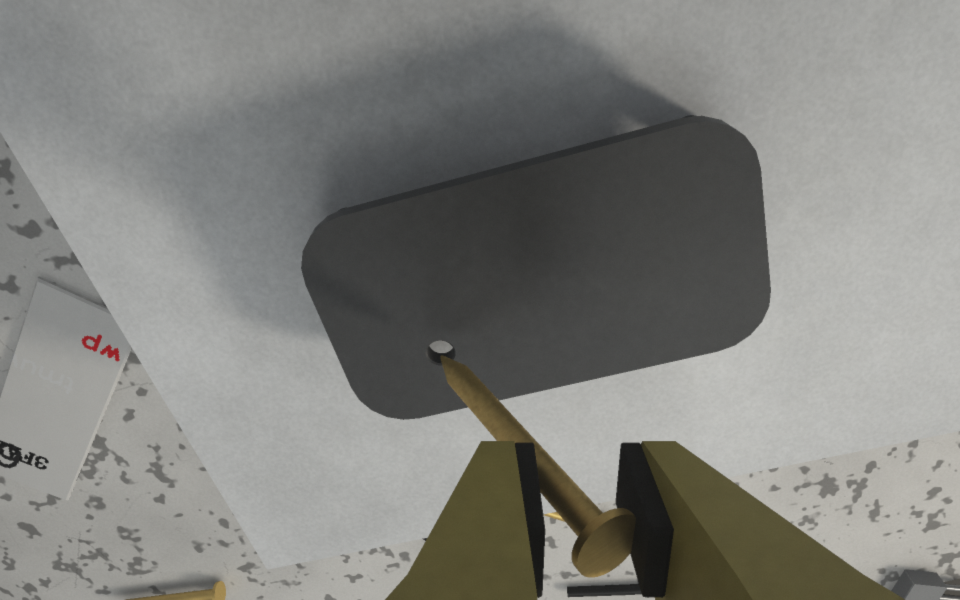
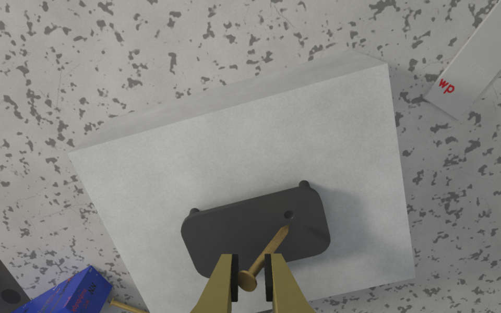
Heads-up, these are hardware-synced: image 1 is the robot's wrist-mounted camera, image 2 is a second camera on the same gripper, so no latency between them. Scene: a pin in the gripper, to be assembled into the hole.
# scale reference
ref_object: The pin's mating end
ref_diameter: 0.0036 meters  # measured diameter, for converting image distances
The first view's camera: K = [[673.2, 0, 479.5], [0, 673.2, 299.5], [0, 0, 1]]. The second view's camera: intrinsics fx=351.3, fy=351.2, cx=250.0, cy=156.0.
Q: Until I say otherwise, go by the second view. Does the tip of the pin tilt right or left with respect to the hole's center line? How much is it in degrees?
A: 27 degrees right

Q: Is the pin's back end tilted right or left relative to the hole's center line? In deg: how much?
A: 27 degrees left

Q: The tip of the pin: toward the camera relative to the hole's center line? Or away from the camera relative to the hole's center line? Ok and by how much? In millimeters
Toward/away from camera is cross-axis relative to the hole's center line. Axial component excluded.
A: 2.0 mm away

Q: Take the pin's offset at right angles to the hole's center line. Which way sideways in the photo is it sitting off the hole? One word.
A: left
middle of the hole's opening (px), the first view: (440, 352)
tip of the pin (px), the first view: (441, 357)
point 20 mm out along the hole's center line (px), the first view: (432, 436)
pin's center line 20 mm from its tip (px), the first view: (510, 434)
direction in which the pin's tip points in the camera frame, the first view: [-0.47, -0.42, 0.78]
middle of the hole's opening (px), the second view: (289, 215)
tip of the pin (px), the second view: (288, 224)
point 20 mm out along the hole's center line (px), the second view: (294, 242)
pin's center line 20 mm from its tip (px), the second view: (269, 250)
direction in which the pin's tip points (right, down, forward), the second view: [0.46, -0.34, 0.82]
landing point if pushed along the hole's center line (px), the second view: (287, 219)
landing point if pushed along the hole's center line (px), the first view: (443, 340)
